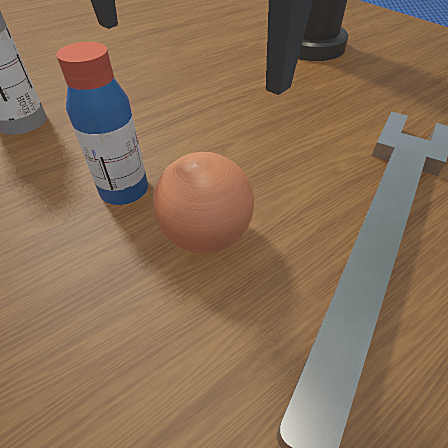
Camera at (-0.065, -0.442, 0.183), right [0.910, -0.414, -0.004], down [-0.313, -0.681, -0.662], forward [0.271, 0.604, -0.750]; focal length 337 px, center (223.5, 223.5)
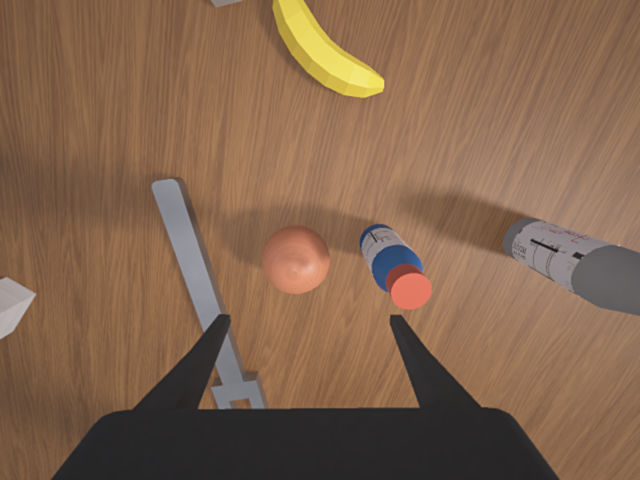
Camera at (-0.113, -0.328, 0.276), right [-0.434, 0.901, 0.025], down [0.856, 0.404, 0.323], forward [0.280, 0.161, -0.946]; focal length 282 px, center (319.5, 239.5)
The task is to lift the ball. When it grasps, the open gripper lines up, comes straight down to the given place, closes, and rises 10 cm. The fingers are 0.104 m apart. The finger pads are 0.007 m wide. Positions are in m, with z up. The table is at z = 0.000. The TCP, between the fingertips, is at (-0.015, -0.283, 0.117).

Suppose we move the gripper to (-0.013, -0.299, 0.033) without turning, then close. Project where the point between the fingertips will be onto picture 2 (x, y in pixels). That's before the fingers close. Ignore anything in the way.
(295, 260)

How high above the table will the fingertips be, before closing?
0.033 m

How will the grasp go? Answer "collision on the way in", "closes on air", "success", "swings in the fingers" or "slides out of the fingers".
success
